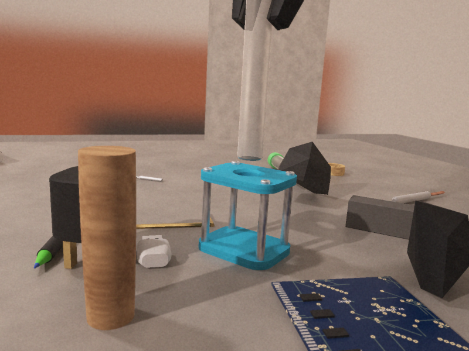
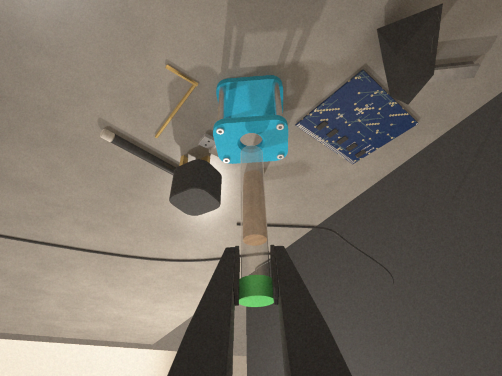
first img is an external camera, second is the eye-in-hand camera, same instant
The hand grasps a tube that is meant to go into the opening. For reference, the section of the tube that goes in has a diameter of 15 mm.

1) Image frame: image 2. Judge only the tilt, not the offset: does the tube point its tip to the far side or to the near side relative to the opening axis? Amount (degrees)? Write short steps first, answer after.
If it were straight, the tube would be seen about 47° from end-on
It's seen about 47° from end-on
Its tail end leans 47 - 47 = 0°
Final answer: 0°
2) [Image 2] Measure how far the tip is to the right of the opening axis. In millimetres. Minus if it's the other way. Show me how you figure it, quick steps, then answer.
Tip at [251, 152], opening at [251, 143]
Gap along the axis ≈ 8.6 mm
Pushed straight in, it lands at [251, 143]
Its miss has a component of 0.1 px right
Scale that way ≈ 1.44 px/mm
Offset = 0.1 / 1.44 = 0.1 mm
Final answer: +0.1
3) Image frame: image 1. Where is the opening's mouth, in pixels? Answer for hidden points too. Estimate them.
[248, 172]
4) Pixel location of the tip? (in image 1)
[249, 158]
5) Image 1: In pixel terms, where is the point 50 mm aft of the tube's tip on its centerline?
[255, 71]
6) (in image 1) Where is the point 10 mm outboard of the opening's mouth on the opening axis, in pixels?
[249, 156]
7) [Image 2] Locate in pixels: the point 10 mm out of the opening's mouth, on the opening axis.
[251, 153]
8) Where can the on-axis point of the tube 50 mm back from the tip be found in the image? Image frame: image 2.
[253, 214]
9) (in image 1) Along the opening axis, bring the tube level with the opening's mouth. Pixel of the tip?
[248, 172]
